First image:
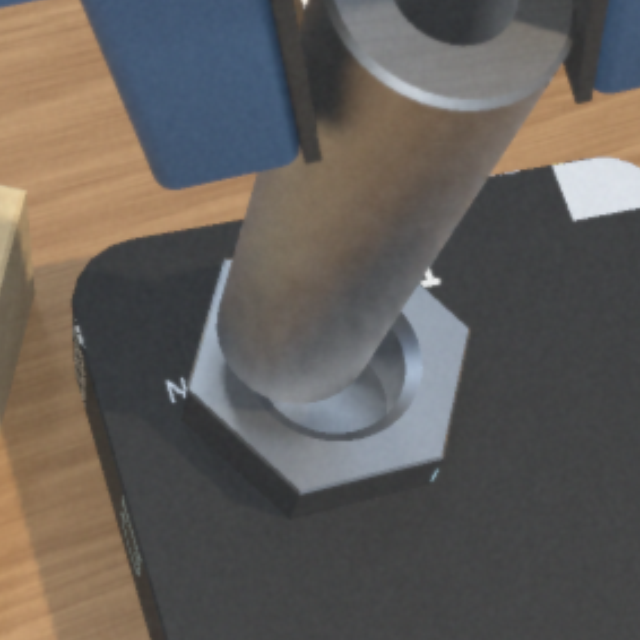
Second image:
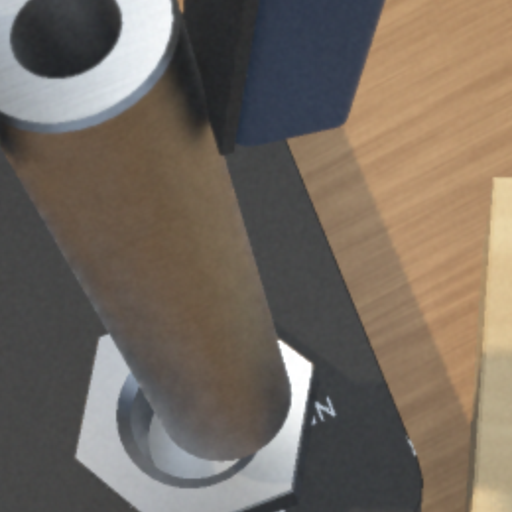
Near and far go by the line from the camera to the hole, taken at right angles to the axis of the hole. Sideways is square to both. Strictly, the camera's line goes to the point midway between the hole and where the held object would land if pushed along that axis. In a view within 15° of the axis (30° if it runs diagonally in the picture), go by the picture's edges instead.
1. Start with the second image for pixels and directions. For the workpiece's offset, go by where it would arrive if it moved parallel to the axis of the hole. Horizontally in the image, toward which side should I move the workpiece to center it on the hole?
The left.
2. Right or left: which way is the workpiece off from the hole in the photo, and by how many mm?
Right, 5.5 mm
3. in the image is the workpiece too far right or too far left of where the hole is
too far right
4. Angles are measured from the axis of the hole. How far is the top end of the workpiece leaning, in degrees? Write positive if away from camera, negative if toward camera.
+7°
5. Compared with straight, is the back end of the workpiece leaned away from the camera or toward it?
Away from the camera
